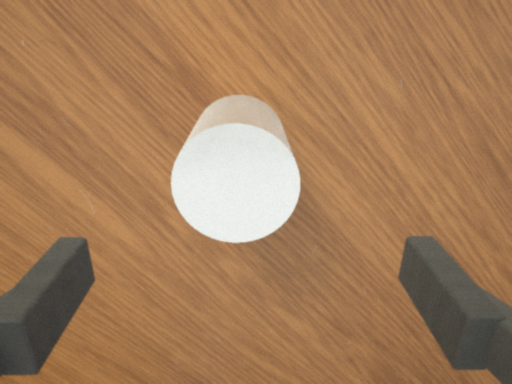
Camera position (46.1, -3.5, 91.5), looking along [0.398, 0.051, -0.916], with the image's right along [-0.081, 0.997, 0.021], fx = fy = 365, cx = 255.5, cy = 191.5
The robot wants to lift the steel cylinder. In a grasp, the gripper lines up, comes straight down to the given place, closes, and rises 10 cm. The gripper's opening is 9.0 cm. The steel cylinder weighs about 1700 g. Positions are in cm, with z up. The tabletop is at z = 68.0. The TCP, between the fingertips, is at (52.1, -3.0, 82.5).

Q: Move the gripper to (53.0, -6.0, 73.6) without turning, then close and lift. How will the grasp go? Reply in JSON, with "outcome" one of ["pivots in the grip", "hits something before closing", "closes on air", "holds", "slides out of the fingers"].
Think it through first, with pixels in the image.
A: Open fingertips: (102, 171) and (276, 171)
Their height above the table: 5.6 cm
Way in: a finger hits the steel cylinder at (280, 201).
Answer: {"outcome": "hits something before closing"}
